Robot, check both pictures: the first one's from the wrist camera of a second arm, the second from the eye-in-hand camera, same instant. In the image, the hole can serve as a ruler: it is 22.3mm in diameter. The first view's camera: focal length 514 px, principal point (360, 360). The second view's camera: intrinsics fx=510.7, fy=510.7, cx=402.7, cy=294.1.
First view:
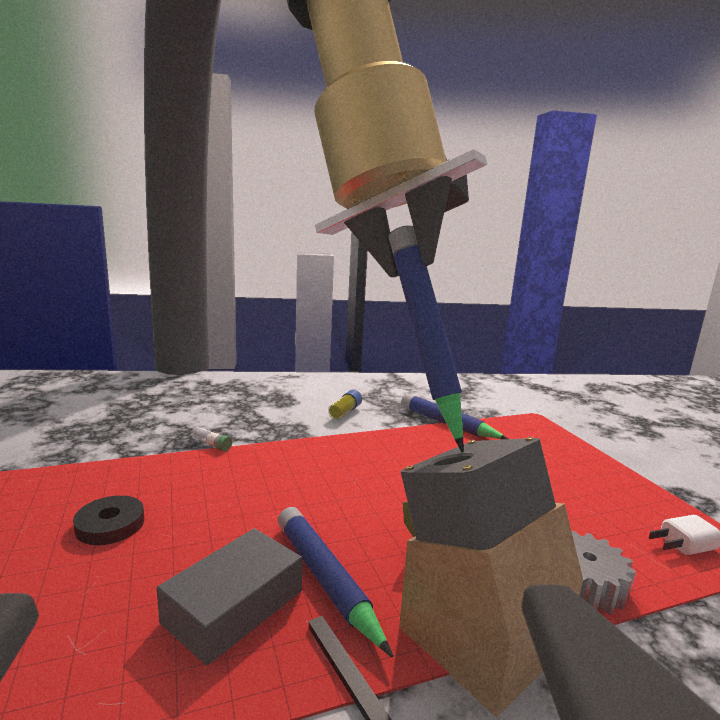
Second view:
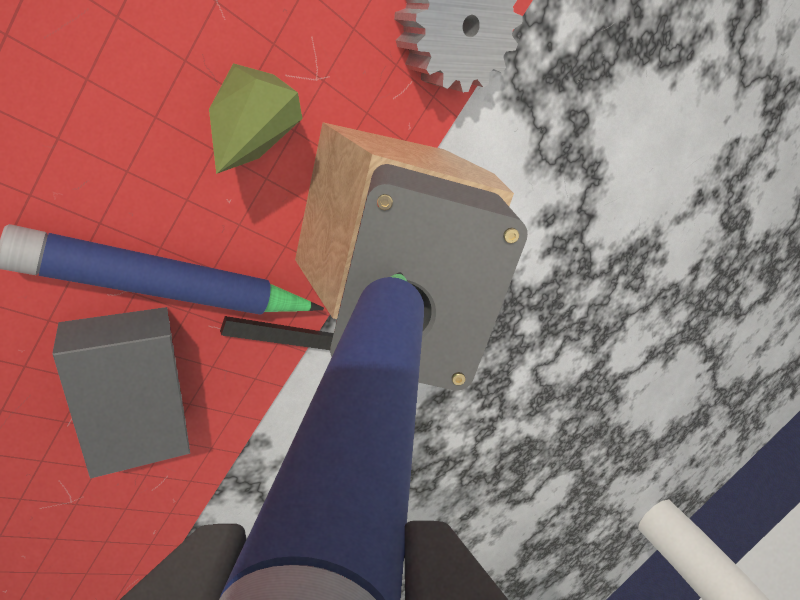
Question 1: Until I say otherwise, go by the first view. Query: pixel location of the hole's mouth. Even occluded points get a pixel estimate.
(451, 459)
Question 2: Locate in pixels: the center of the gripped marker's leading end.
(462, 452)
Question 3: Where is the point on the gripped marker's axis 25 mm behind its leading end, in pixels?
(451, 409)
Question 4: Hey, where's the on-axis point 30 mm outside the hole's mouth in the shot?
(439, 406)
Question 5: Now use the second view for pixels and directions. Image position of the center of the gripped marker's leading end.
(400, 274)
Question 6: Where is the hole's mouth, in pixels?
(399, 313)
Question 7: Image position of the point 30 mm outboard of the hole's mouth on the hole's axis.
(400, 359)
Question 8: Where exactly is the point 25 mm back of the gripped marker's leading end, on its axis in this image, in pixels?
(393, 299)
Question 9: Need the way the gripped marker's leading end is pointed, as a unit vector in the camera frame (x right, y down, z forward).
[0.07, -0.31, 0.95]
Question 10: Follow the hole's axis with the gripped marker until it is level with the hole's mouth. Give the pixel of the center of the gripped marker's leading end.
(400, 274)
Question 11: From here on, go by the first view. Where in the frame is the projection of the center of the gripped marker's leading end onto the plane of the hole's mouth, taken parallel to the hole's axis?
(462, 452)
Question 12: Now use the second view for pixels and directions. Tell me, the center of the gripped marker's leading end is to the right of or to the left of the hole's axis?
right
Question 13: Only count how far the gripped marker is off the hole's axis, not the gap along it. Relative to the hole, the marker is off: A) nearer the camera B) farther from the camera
A
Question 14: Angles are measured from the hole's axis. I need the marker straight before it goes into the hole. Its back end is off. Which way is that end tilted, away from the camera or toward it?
Toward the camera.
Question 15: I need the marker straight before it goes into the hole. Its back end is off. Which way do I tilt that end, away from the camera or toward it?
Away from the camera.
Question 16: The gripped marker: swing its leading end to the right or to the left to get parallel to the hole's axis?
left
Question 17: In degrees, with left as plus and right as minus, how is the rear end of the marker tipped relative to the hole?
+5°
